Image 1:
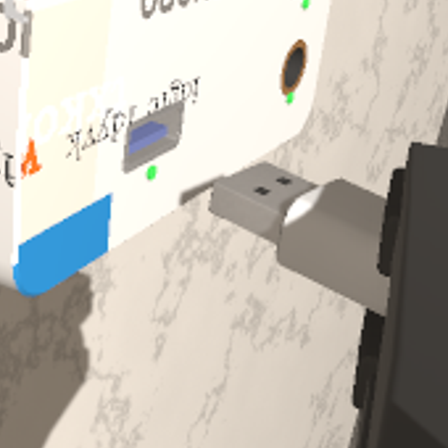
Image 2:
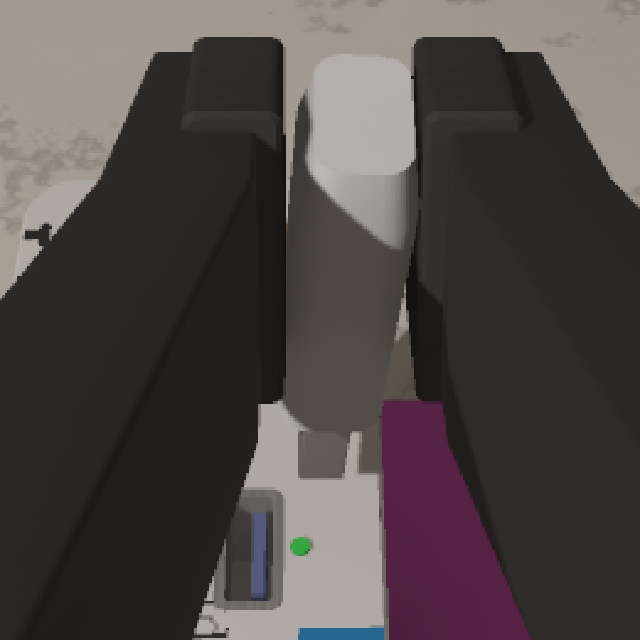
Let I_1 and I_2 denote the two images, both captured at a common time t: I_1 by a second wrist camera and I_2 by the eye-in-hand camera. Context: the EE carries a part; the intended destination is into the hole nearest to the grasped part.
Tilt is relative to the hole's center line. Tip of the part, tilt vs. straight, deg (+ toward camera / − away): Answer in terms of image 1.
-6°

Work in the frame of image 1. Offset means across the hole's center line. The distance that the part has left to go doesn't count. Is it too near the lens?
No

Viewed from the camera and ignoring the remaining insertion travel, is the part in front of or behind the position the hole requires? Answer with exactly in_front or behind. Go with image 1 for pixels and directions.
behind

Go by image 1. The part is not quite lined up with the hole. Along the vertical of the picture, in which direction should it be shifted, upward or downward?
Upward

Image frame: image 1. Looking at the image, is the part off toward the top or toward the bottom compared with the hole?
It's off toward the bottom of the image.

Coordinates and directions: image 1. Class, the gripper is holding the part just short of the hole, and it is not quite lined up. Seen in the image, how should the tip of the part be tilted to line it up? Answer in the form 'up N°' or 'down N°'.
down 6°

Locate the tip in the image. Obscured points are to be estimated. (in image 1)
(236, 185)

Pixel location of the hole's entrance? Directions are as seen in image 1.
(154, 135)

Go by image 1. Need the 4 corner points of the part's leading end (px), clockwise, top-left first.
(212, 181), (264, 159), (258, 188), (206, 211)

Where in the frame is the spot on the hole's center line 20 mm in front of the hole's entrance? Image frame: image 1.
(291, 178)

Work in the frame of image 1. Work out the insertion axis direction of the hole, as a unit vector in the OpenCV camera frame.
[-0.94, -0.31, 0.17]

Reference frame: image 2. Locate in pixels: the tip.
(320, 426)

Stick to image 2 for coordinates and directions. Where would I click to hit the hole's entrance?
(249, 548)

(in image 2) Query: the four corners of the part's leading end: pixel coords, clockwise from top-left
(298, 375), (341, 376), (343, 480), (298, 479)

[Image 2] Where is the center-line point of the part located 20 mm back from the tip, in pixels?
(335, 319)

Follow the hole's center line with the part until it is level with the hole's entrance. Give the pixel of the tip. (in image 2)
(320, 476)

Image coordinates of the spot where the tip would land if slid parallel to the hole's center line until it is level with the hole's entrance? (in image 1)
(182, 167)

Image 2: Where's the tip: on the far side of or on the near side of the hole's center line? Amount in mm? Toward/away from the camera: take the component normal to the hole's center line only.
8.6 mm to the far side

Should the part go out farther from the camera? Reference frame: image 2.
No
